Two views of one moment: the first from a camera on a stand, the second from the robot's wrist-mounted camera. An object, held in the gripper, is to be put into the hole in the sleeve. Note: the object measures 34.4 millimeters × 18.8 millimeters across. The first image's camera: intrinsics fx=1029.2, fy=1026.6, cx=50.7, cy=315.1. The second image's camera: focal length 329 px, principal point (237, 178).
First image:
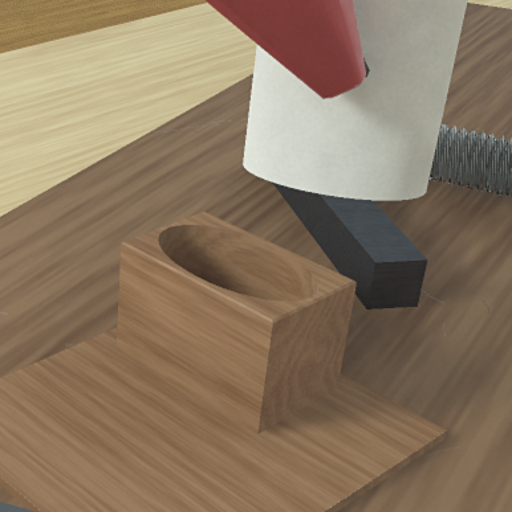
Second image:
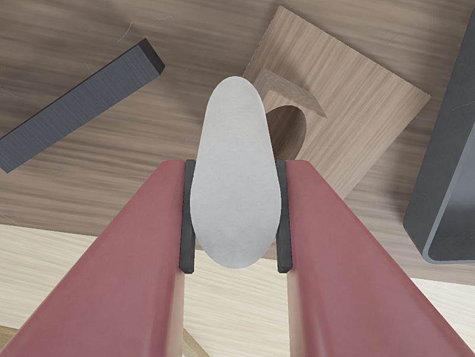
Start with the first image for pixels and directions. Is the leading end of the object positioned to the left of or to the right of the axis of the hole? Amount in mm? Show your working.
Leading end at (332, 176), hole at (235, 260)
Gap along the axis ≈ 15.0 mm
Pushed straight in, it lands at (321, 246)
Its miss has a component of 83.5 px to the right
Scale that way ≈ 5.23 px/mm
Offset = 83.5 / 5.23 = 16.0 mm
Final answer: right, 16.0 mm
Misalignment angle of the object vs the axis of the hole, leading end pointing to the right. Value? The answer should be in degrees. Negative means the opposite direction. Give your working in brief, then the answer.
Leading end at (332, 176)
30 mm back along its center line: (358, 17)
If it were straight, that would be at (357, 18)
The difference has a component of 1.3 px to the right
At about 5.89 px/mm, that's 1.3 / 5.89 = 0.2 mm
Its tail end leans asin(0.2 / 30) = 0° that way
Final answer: 0
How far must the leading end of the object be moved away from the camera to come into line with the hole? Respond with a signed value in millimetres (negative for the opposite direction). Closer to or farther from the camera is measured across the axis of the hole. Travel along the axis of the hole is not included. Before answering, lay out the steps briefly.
The first image: leading end at (332, 176), hole at (235, 260)
The second image: leading end at (235, 133), hole at (269, 149)
Let g be the gap along the axis, d the offset away from the first image's camera, and s the offset to the right in the first image
s ≈ 16.0 mm
In the first image it looks 17.7 mm out along the axis: 0.89 g + 0.46 d - 0.02 s = 17.7
In the second image it looks -9.2 mm across the axis (right is positive): -1.0 d + 0.06 s = -9.2
Solving: g = 15.0 mm, d = 10.2 mm
Final answer: -10.2
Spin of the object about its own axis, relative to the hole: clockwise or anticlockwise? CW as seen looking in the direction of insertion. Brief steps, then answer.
Across its leading end, its midline runs from (245, 161) to (424, 191)
Matched to the hole, that would run from (264, 150) to (408, 205)
So it's rolled about 27° anticlockwise
Final answer: anticlockwise
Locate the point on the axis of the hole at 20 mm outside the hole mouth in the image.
(245, 163)
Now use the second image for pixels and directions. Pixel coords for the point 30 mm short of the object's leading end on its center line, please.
(235, 191)
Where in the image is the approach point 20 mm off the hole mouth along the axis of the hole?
(276, 180)
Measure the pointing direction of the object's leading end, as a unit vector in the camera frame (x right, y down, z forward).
[-0.01, -0.55, 0.83]
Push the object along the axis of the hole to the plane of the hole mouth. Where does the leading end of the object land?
(234, 113)
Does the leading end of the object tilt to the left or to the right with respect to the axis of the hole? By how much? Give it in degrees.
right, 1 deg
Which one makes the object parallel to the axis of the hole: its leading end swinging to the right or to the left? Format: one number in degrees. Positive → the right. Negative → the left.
-1
